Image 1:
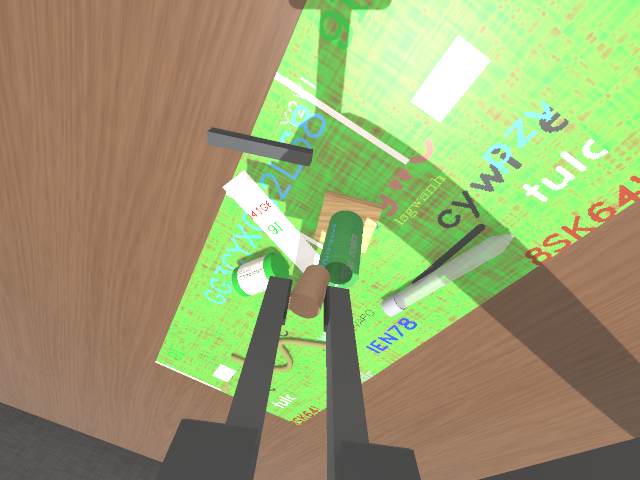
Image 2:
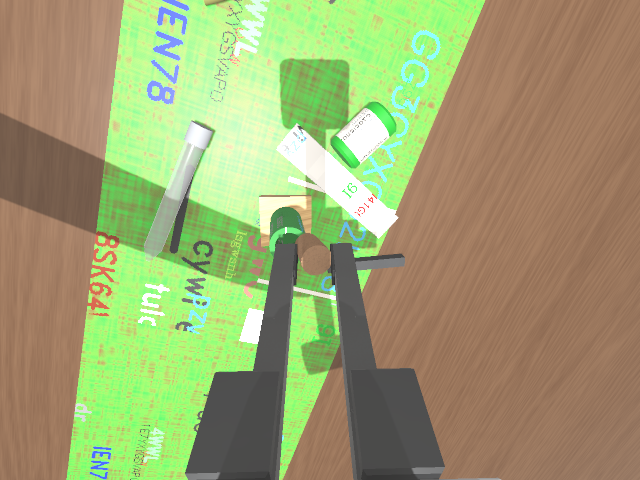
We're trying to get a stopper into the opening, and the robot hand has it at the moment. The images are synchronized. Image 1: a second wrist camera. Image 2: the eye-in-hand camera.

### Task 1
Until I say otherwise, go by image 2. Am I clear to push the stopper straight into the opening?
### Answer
Not yet. Tilt the stopper's tail end 7.0 deg left, pivoting on its leading end. Shift the stopper 11.2 mm left. Then guide it straight in.
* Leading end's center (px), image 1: [317, 274]
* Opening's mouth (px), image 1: [337, 273]
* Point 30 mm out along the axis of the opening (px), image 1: [330, 312]
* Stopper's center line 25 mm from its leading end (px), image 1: [303, 305]
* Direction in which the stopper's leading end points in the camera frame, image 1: [0.29, -0.55, 0.79]
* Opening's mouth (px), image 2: [289, 245]
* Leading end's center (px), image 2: [306, 244]
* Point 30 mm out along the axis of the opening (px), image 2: [291, 265]
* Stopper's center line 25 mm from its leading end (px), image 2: [316, 260]
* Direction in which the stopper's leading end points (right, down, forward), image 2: [-0.26, -0.33, 0.91]
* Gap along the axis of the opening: 3.7 mm
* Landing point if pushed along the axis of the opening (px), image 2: [306, 242]
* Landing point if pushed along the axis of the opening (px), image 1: [318, 270]
